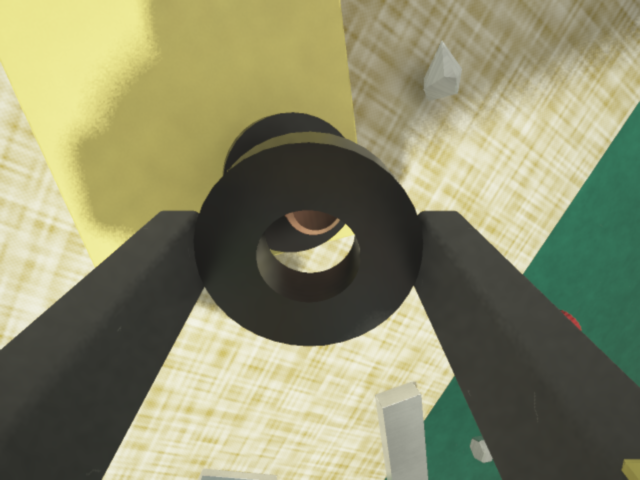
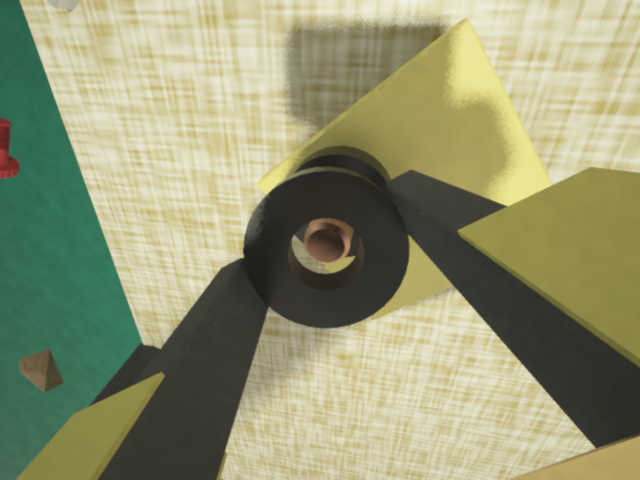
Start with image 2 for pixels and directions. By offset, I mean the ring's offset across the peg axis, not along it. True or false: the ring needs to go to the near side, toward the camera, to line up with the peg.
False

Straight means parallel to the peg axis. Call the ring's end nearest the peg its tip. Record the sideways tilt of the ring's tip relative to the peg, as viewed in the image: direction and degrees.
Left, 6°

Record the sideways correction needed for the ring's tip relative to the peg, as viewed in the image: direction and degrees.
Right, 6°

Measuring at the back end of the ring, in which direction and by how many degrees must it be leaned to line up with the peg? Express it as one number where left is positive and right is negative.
+6°

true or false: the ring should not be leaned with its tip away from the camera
true
